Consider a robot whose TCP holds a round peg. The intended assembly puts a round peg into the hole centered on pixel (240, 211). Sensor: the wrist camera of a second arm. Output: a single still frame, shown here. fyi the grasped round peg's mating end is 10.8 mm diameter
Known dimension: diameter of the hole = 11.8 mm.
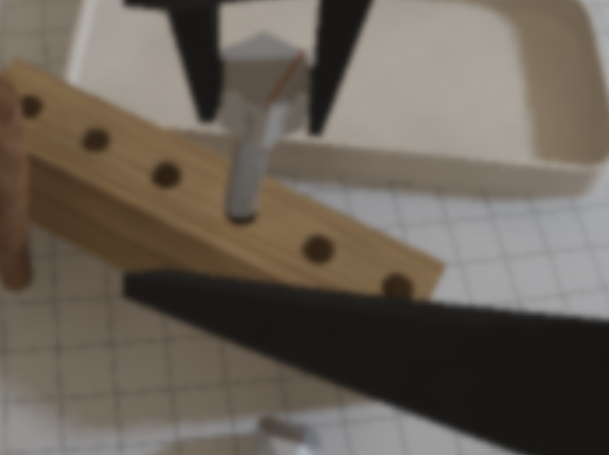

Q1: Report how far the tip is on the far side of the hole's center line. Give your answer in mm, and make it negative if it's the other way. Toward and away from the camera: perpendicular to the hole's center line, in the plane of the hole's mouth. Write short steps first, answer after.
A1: Tip at [240, 202], hole at [240, 211]
Gap along the axis ≈ 24.7 mm
Pushed straight in, it lands at [234, 243]
Its miss has a component of 32.3 px towards the camera
Scale that way ≈ 2.46 px/mm
Offset = 32.3 / 2.46 = 13.1 mm
Answer: -13.1
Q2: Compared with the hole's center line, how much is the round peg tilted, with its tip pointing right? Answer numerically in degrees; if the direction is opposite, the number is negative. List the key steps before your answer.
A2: Tip at [240, 202]
50 mm back along its center line: [259, 112]
If it were straight, that would be at [254, 102]
The difference has a component of 6.1 px right
At about 3.63 px/mm, that's 6.1 / 3.63 = 1.7 mm
Its tail end leans asin(1.7 / 50) = 2° that way, so its tip points left
Answer: -2
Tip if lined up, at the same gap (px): [246, 169]
